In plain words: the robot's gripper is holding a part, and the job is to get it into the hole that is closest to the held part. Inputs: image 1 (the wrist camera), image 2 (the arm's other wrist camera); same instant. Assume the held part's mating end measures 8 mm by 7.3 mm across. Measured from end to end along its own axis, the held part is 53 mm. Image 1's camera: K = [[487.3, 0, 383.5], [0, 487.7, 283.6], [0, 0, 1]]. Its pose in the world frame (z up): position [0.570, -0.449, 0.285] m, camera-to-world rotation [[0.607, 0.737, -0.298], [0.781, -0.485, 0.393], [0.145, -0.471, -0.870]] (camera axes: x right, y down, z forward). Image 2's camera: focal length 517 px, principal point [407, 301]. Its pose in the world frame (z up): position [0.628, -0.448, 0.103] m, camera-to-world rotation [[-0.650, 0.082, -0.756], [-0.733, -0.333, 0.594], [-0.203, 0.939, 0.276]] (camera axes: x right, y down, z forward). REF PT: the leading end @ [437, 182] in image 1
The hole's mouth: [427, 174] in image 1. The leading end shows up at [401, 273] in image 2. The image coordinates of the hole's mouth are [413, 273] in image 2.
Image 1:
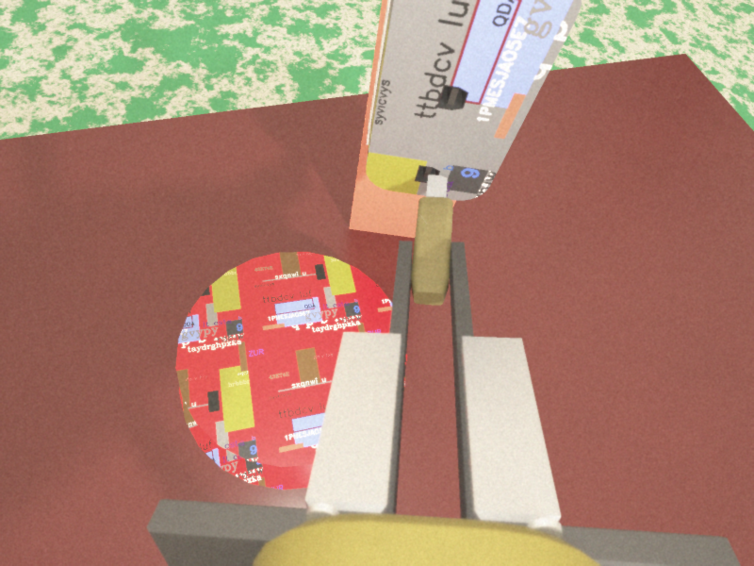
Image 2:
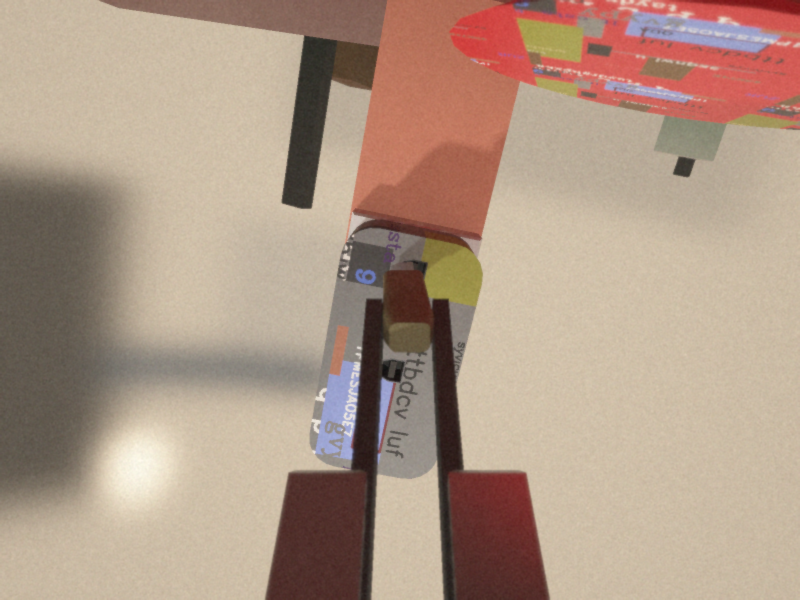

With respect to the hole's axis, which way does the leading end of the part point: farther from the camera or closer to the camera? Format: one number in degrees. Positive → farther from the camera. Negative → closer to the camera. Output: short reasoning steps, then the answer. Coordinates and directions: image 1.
Leading end at [437, 182]
50 mm back along its center line: [429, 291]
If it were straight, that would be at [435, 296]
The difference has a component of 4.7 px closer to the camera
At about 1.4 px/mm, that's 4.7 / 1.4 = 3.4 mm
Its back end leans asin(3.4 / 50) = 4° that way, so its leading end points farther from the camera
So: 4
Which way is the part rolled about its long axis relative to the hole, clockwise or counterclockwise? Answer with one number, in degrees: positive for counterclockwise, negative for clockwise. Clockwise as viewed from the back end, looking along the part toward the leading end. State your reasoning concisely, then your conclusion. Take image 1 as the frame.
Across its leading end, its midline runs from [428, 181] to [446, 182]
Matched to the hole, that would run from [428, 180] to [446, 184]
So it's rolled about 12° counterclockwise
So: 12
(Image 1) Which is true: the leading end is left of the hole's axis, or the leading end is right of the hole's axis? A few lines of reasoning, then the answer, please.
Leading end at [437, 182], hole at [427, 174]
Gap along the axis ≈ 3.2 mm
Pushed straight in, it lands at [437, 176]
Its miss has a component of 10.0 px right
Scale that way ≈ 2.57 px/mm
Offset = 10.0 / 2.57 = 3.9 mm
So: right
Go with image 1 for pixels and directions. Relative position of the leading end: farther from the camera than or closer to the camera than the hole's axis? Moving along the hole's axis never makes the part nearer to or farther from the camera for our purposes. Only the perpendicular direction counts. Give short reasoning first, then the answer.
Image 1: leading end at [437, 182], hole at [427, 174]
Image 2: leading end at [401, 273], hole at [413, 273]
Let g be the gap along the axis, d the offset away from image 1's camera, and s the offset to the right in image 1
s ≈ 3.9 mm
In image 1 it looks 2.8 mm out along the axis: 0.75 g + 0.67 d - 0.01 s = 2.8
In image 2 it looks 0.0 mm out along the axis: 0.23 g - 0.97 d - 0.03 s = 0.0
Solving: g = 3.2 mm, d = 0.6 mm
So: farther
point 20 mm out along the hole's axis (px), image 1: [426, 216]
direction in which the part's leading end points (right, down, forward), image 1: [0.11, -0.84, 0.54]
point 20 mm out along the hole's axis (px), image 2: [413, 288]
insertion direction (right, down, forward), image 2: [0.00, -0.28, 0.96]
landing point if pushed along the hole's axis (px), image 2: [401, 271]
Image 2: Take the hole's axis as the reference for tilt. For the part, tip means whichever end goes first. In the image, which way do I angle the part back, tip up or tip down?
Tip down
